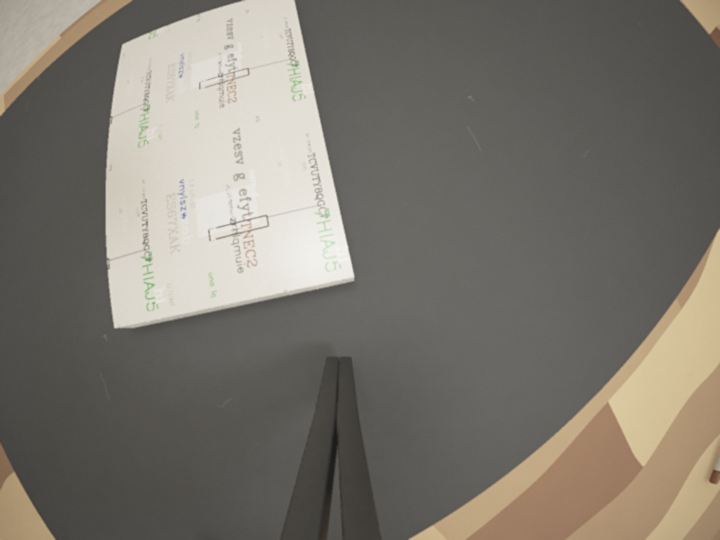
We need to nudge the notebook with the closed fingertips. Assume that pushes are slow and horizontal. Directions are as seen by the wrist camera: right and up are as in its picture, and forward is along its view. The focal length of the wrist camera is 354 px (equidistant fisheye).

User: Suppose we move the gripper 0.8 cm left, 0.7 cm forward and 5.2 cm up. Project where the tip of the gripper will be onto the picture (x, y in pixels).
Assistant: (317, 227)

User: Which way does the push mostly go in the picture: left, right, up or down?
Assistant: up

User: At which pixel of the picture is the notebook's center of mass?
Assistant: (205, 131)

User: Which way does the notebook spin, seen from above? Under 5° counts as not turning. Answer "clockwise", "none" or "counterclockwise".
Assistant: counterclockwise
